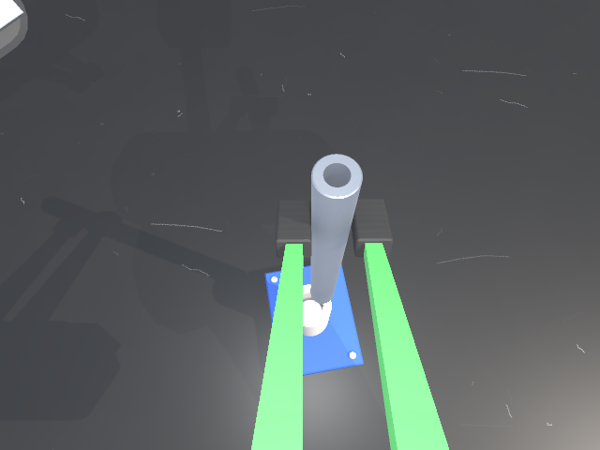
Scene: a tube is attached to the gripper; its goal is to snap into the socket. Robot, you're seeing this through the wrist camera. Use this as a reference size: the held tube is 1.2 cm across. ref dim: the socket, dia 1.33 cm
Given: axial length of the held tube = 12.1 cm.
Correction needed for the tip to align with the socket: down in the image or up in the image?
Down

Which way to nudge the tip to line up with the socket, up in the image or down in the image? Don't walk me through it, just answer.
Down
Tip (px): [322, 292]
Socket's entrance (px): [310, 305]
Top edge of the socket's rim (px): [310, 292]
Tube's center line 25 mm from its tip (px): [323, 279]
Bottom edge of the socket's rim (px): [310, 318]
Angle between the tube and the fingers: 67 degrees
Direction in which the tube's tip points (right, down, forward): [0.02, 0.38, 0.92]
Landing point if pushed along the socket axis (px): [322, 292]
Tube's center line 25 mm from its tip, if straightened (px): [323, 279]
